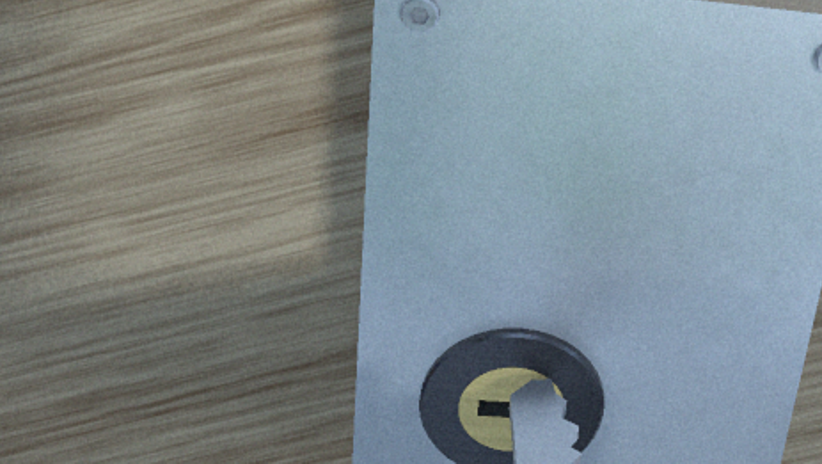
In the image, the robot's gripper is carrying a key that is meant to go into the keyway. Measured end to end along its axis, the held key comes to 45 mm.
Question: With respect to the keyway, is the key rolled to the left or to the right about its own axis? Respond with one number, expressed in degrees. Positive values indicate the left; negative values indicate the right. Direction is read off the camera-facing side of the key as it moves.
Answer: +0.2

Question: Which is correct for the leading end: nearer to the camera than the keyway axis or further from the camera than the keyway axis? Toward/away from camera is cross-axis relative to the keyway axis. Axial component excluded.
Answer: nearer

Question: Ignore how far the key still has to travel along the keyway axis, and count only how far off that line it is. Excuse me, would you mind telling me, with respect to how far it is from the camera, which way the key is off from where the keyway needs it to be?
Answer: Too near the camera

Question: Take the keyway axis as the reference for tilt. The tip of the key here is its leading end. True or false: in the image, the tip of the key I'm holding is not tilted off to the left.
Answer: False

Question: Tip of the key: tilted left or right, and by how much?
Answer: Left by 8.3°

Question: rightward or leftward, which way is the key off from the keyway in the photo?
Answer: rightward

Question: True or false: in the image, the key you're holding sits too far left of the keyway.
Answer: False

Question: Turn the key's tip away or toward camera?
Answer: toward

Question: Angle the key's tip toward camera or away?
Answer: toward
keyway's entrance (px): [512, 409]
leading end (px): [540, 385]
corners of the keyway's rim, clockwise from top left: [478, 399], [546, 404], [544, 419], [477, 415]
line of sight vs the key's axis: 38.3 degrees
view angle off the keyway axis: 43.2 degrees
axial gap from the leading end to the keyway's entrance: 1.5 mm
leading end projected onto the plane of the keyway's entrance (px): [541, 377]
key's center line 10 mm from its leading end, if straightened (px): [535, 441]
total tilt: 9.4 degrees
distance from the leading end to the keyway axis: 6.8 mm
